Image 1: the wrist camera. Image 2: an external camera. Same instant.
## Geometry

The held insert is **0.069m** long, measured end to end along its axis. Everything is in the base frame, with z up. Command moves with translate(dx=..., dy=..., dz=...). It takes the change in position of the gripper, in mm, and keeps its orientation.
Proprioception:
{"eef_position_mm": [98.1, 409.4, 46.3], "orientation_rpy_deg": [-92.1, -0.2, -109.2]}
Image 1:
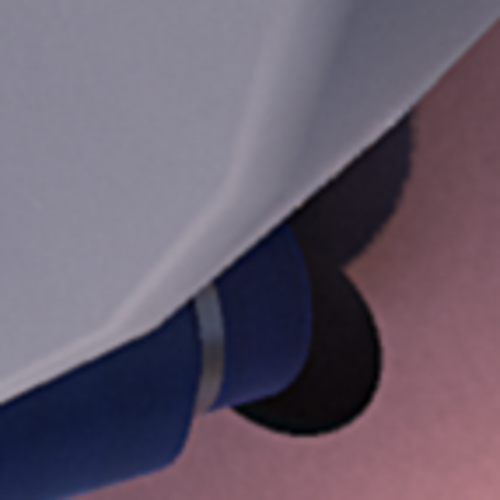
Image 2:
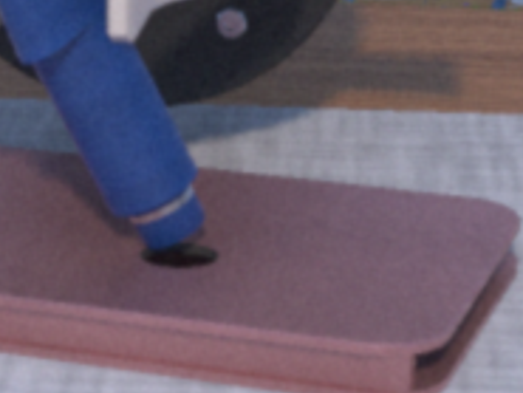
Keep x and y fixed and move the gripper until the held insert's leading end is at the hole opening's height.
translate(dx=0.0, dy=0.0, dz=-2.4)

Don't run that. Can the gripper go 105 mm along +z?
translate(dx=0.0, dy=0.0, dz=105.0)
